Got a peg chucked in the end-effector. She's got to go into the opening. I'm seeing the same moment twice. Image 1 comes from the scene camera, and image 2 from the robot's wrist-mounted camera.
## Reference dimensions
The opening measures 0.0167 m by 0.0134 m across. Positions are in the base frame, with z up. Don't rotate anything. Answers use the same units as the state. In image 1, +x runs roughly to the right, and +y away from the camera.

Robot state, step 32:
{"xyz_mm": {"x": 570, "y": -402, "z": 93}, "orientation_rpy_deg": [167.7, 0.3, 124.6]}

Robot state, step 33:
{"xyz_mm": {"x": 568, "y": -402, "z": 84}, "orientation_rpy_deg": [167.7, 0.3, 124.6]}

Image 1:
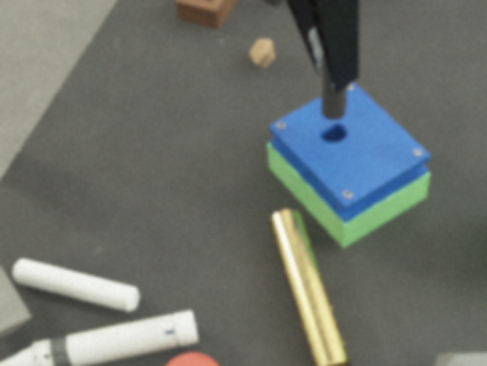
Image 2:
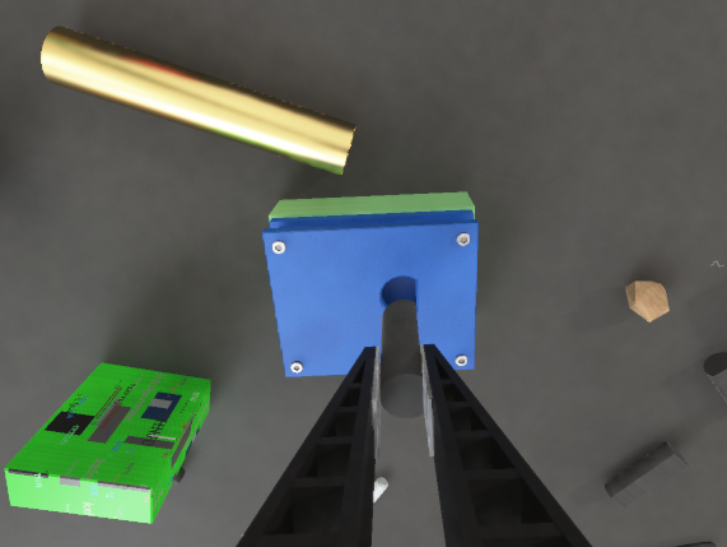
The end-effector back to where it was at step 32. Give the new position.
{"x": 570, "y": -402, "z": 93}
